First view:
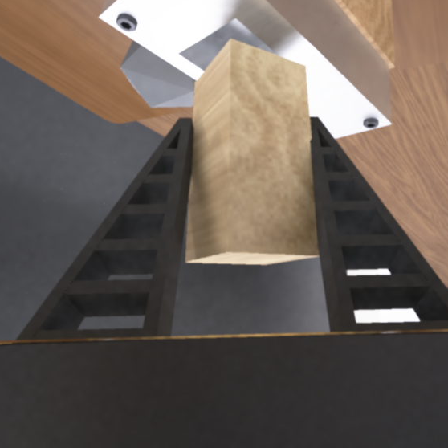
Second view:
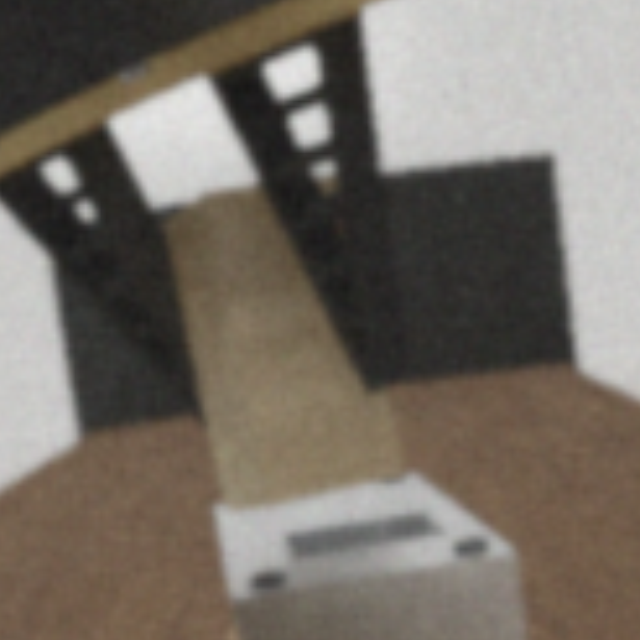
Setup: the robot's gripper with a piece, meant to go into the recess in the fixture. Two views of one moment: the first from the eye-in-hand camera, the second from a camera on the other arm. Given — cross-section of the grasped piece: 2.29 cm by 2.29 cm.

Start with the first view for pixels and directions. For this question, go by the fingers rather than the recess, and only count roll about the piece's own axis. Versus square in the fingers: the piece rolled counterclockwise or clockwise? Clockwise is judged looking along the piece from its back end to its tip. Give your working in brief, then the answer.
Across its tip, its midline runs from (211, 62) to (282, 84)
Square in the fingers, that would run from (207, 74) to (289, 73)
So it's rolled about 30° clockwise
So: clockwise

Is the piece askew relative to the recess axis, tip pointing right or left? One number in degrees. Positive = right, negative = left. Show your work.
Tip at (248, 74)
50 mm back along its center line: (250, 258)
If it were straight, that would be at (222, 256)
The difference has a component of 28.0 px right
At about 4.37 px/mm, that's 28.0 / 4.37 = 6.4 mm
Its back end leans asin(6.4 / 50) = 7° that way, so its tip points left
So: -7

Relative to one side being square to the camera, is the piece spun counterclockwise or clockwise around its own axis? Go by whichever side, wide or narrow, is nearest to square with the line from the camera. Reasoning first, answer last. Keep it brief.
Across its tip, its midline runs from (211, 62) to (282, 84)
Square to the camera, that would run from (207, 74) to (289, 74)
So it's rolled about 30° clockwise
So: clockwise

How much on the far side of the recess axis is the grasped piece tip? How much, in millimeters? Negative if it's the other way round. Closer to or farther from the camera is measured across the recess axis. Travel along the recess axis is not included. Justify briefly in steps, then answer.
The first view: tip at (248, 74), recess at (235, 60)
The second view: tip at (313, 494), recess at (361, 533)
Let g be the gap along the axis, d the offset away from the first view's camera, and s the offset to the right in the first view
s ≈ 4.3 mm
In the first view it looks 2.9 mm out along the axis: 0.8 g + 0.6 d - 0.01 s = 2.9
In the second view it looks -6.9 mm across the axis (right is positive): 0.69 d - 0.72 s = -6.9
Solving: g = 7.8 mm, d = -5.5 mm
So: -5.5

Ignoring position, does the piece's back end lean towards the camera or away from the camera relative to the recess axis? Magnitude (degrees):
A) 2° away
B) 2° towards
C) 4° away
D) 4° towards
A

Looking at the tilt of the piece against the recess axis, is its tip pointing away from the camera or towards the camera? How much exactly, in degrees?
2° towards

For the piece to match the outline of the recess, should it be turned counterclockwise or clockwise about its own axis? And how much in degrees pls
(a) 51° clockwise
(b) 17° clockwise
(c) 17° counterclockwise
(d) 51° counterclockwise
b

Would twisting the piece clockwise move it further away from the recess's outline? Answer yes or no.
No
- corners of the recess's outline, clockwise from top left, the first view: (177, 53), (235, 18), (293, 68), (235, 92)
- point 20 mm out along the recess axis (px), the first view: (226, 118)
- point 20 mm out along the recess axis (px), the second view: (344, 414)
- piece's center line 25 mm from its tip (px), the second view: (281, 345)
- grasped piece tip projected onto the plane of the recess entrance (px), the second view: (320, 540)
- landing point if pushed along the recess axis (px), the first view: (251, 52)

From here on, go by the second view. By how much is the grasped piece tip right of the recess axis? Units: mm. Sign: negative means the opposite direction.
-6.9

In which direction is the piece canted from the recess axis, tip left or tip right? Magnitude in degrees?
4° right

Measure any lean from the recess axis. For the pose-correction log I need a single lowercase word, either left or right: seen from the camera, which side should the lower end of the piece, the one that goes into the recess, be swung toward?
left
